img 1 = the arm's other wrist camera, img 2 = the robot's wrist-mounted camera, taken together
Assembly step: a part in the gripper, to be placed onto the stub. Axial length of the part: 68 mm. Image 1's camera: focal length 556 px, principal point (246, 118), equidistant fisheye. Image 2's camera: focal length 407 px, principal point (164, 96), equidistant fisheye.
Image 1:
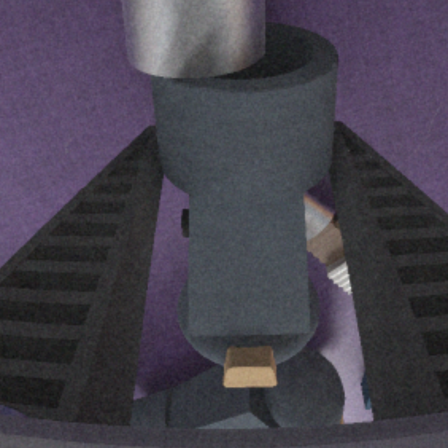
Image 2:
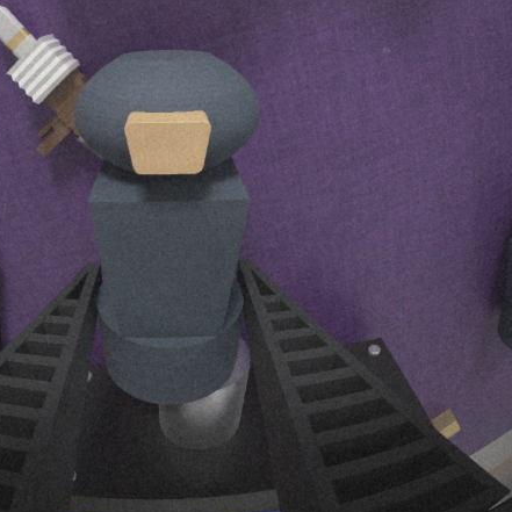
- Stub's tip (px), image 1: (196, 50)
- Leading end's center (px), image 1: (243, 50)
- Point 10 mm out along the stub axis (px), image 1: (199, 106)
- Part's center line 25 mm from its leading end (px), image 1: (246, 180)
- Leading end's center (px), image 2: (170, 354)
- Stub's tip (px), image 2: (203, 355)
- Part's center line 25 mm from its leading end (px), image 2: (169, 273)
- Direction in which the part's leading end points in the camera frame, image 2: [0.02, 0.98, 0.21]
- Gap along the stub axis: 0.4 mm
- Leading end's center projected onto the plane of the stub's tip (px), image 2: (170, 355)
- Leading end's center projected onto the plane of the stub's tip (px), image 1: (243, 48)
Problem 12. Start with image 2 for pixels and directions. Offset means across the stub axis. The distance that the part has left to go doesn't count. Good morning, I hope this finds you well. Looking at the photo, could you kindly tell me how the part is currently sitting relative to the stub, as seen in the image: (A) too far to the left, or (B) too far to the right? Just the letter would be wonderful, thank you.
A
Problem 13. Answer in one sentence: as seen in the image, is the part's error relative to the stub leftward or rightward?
Its error is leftward.
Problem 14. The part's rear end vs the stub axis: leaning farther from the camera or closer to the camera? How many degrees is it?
0°
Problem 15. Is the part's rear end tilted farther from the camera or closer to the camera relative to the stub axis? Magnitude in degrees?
0°
